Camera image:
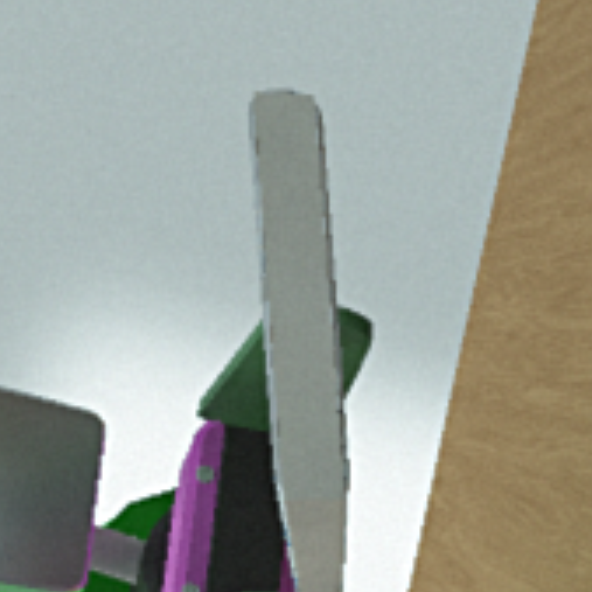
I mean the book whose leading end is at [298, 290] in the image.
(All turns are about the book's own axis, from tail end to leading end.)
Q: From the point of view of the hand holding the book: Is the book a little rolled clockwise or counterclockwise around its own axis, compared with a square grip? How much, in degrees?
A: 10° clockwise
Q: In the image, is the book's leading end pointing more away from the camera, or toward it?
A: Toward
